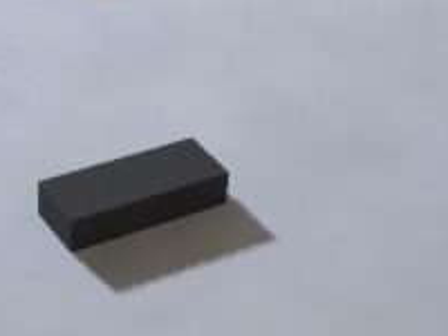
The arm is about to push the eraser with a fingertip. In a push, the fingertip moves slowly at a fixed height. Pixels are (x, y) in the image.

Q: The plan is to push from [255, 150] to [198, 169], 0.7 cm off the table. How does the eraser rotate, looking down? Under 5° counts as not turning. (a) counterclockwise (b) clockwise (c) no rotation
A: c

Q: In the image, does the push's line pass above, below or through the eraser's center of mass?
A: Through it

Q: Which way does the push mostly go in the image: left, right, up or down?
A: left
